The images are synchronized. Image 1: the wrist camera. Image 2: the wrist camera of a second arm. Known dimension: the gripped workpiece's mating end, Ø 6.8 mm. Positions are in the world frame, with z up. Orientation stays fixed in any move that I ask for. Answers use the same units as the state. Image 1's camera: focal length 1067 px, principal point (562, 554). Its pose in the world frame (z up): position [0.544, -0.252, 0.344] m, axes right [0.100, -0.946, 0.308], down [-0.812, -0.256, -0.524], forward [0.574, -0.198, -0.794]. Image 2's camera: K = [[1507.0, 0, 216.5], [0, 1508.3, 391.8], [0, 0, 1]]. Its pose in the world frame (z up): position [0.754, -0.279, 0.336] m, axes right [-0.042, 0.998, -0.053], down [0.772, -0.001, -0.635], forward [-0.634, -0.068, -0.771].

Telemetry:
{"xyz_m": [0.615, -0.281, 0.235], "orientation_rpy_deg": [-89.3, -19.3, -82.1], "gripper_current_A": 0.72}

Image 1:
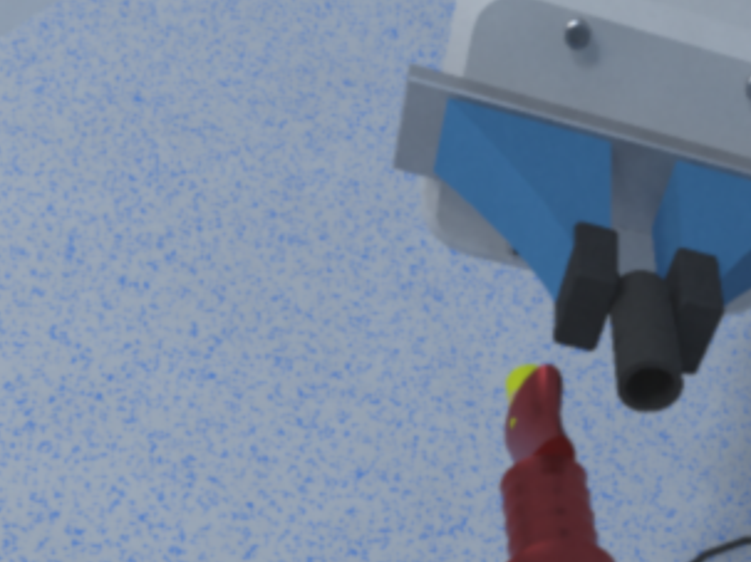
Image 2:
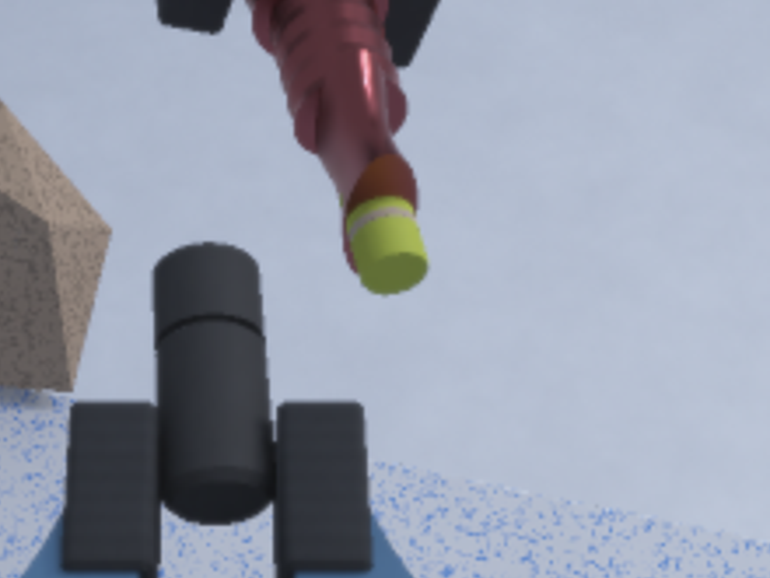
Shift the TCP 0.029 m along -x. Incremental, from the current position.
[-0.029, 0.000, 0.000]
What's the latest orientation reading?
[-89.3, -19.3, -82.1]
